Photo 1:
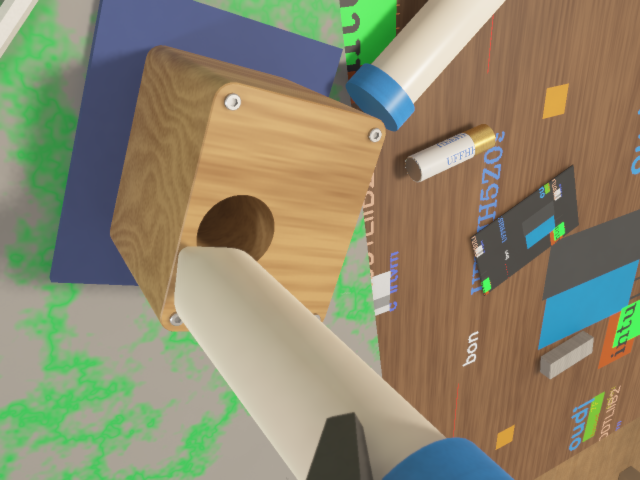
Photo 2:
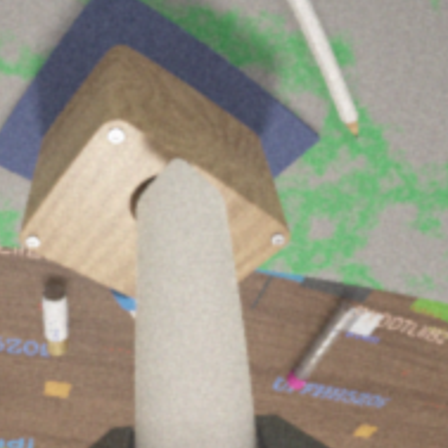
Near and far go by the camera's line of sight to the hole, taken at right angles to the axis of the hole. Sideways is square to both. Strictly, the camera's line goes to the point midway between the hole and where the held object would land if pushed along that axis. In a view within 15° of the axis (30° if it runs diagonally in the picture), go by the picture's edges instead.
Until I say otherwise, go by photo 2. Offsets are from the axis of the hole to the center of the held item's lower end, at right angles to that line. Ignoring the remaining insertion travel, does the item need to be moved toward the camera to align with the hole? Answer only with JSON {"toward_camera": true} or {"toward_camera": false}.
{"toward_camera": false}

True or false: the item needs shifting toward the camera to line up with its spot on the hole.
False

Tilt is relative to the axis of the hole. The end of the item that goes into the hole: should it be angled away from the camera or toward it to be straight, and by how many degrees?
Away from the camera, 2.0°

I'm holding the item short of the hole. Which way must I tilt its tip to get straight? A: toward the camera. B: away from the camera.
B

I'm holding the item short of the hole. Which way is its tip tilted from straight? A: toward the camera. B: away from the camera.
A

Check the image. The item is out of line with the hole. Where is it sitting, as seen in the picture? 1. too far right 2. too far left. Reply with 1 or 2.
1

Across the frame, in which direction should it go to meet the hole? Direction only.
left

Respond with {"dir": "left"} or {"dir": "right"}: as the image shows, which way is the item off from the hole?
{"dir": "right"}
